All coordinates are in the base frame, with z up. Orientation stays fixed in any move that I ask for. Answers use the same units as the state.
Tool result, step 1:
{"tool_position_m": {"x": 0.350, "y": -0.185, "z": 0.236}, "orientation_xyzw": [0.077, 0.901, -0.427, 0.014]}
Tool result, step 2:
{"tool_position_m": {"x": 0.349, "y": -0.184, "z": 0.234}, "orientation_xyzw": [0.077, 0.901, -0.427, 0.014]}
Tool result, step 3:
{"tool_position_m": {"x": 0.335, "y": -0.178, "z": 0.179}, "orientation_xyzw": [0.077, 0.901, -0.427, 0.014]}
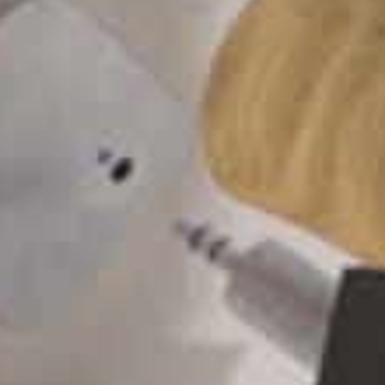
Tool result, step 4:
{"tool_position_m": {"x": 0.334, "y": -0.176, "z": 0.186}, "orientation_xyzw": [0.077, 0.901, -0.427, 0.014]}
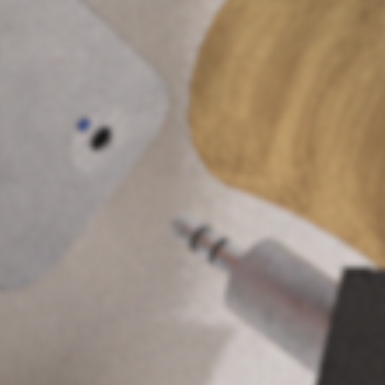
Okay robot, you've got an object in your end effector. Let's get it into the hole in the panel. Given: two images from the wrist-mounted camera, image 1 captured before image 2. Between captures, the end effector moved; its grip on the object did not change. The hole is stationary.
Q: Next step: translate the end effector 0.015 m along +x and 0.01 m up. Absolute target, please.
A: {"x": 0.349, "y": -0.176, "z": 0.196}

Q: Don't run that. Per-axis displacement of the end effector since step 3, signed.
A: {"x": -0.001, "y": 0.002, "z": 0.007}
